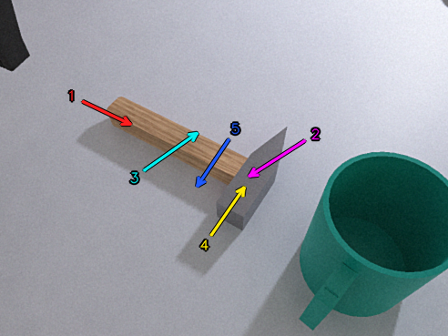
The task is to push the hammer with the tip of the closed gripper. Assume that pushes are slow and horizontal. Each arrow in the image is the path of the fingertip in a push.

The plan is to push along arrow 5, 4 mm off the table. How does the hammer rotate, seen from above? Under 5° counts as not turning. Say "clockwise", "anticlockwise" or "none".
anticlockwise
